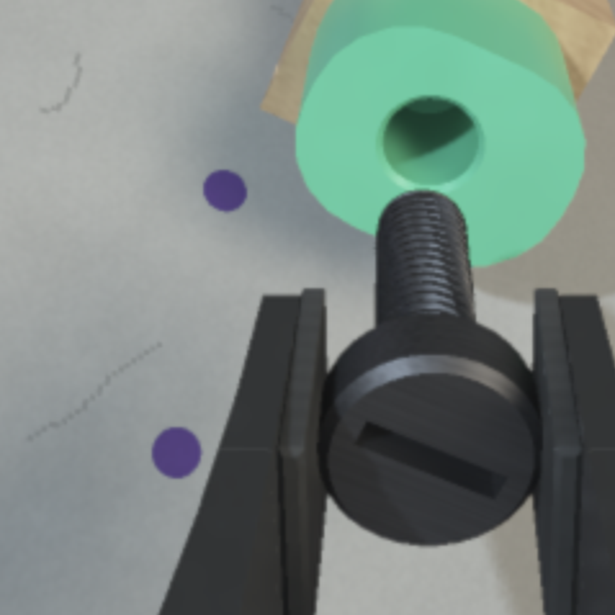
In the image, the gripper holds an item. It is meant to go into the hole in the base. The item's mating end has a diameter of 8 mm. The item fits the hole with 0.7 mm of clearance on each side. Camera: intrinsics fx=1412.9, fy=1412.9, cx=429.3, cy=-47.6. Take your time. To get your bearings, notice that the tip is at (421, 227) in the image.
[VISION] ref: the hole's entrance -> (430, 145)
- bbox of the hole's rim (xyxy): [382, 101, 478, 188]
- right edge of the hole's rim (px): (478, 144)
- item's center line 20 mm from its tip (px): (427, 363)
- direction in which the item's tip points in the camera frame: [-0.03, -0.31, 0.95]
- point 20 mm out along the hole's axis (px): (432, 250)
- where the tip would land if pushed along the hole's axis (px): (420, 144)
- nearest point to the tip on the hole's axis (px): (432, 228)
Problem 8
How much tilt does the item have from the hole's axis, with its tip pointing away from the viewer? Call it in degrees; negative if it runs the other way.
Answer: 0
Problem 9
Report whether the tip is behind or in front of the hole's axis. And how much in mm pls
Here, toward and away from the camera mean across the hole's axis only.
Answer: 0 mm
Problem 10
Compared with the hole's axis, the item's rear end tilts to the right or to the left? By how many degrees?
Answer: 1° right
